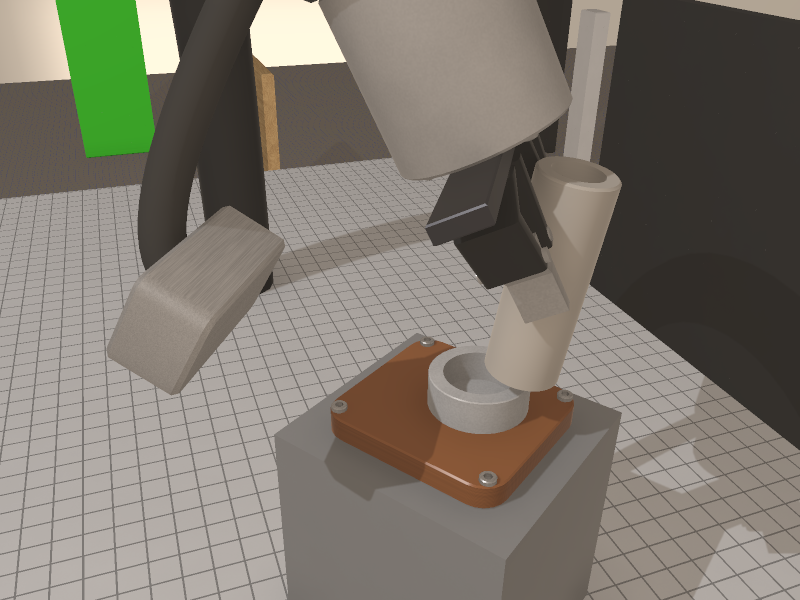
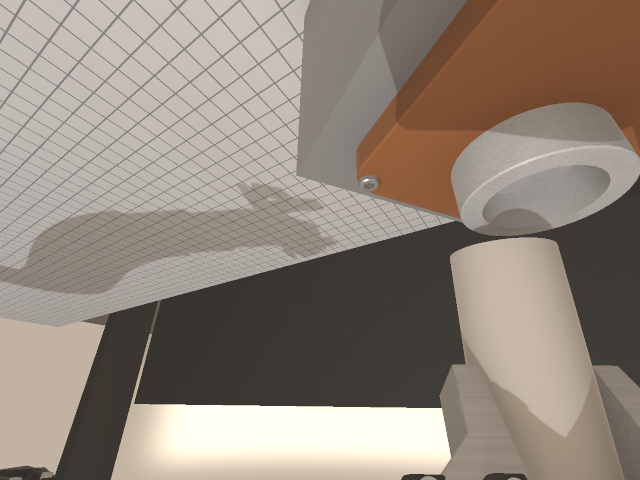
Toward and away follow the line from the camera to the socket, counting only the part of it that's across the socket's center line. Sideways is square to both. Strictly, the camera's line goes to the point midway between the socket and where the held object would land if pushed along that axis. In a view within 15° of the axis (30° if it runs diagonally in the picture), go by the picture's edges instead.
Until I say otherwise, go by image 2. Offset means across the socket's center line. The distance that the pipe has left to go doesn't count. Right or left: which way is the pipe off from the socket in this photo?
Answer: It's off to the left.

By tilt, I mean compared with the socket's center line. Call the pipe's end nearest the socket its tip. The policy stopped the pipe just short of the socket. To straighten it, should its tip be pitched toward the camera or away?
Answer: Its tip should be pitched away from the camera.

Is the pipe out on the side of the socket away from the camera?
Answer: Yes

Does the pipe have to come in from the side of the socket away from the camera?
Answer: Yes

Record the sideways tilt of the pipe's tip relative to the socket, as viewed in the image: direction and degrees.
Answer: Right, 5°
